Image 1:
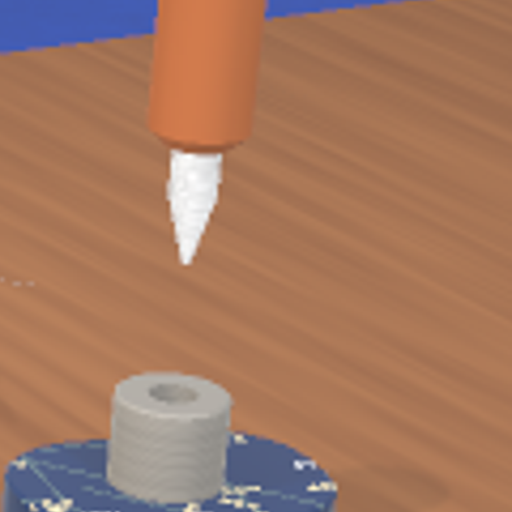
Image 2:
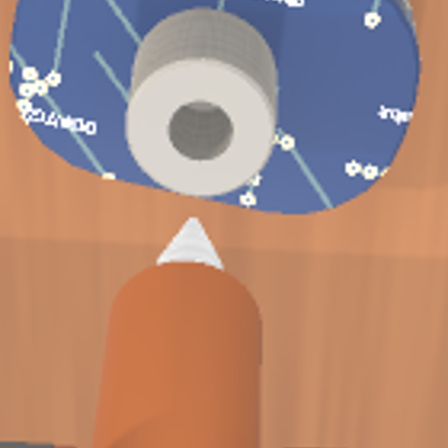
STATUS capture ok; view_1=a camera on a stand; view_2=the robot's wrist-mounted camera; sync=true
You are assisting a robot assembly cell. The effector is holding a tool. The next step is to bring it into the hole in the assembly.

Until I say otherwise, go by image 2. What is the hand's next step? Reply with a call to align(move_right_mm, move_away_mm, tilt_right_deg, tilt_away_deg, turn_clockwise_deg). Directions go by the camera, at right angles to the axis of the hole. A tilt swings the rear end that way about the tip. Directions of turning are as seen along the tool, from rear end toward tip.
align(0.0, 0.0, 0, 0, 0)
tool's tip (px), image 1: (185, 263)
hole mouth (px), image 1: (173, 393)
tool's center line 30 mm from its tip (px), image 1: (210, 23)
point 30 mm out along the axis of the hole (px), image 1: (196, 161)
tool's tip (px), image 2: (193, 221)
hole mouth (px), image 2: (200, 131)
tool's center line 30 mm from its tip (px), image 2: (178, 420)
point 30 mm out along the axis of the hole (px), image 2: (188, 299)
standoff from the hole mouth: 17.1 mm
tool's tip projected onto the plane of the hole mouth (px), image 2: (200, 131)
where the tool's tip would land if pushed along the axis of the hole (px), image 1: (172, 393)
